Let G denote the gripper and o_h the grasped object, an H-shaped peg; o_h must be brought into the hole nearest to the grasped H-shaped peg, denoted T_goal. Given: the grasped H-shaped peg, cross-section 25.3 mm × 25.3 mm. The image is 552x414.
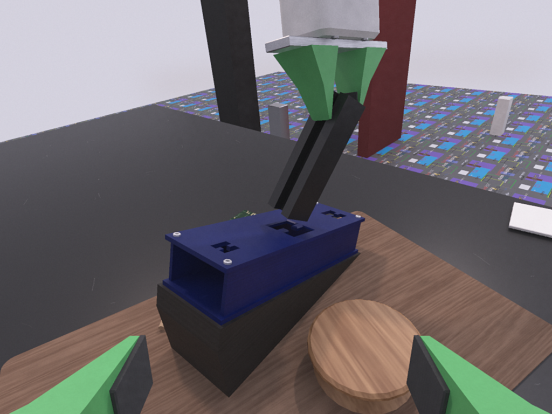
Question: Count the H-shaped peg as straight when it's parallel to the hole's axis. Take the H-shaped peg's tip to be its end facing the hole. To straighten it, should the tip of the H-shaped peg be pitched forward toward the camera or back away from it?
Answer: The tip should be pitched back away from the camera.
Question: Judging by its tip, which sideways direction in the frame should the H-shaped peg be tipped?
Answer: Right
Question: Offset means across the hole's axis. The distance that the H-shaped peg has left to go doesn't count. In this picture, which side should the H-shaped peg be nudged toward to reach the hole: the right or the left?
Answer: It should be nudged toward the right.
